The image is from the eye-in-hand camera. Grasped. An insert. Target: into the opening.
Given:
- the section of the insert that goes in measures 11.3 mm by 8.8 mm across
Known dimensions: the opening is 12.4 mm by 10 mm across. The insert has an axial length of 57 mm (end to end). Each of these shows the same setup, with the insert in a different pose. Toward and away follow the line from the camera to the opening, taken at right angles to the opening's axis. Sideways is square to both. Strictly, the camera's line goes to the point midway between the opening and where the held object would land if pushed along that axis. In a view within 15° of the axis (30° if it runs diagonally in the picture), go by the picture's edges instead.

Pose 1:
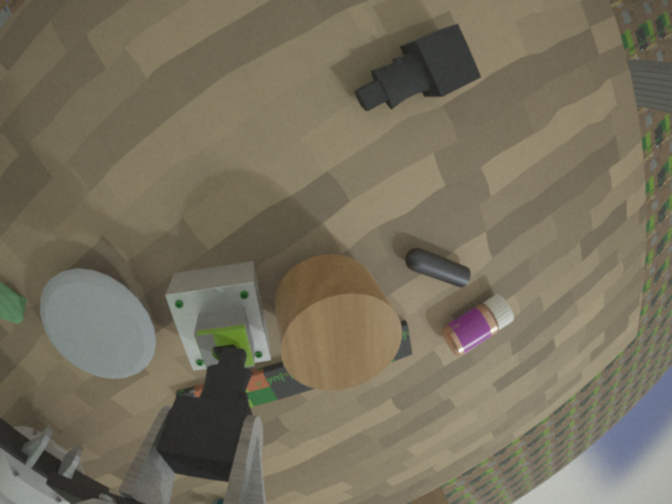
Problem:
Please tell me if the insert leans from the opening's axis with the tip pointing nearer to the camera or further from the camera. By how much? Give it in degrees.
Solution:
nearer, 8°

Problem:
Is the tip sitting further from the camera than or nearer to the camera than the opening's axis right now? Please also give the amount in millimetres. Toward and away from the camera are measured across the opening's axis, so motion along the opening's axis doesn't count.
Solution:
nearer, 1 mm
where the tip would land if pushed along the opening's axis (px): [235, 350]

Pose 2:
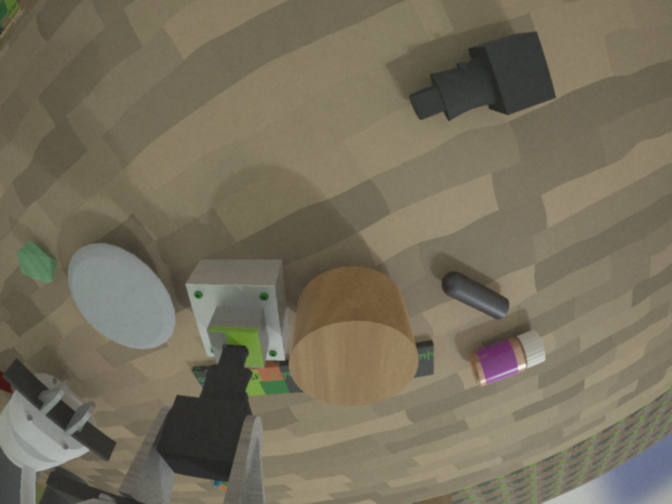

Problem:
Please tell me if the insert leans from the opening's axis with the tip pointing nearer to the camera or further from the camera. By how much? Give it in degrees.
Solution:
0°

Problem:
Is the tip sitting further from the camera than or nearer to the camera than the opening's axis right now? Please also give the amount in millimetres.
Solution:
0 mm
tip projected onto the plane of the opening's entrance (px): [235, 350]
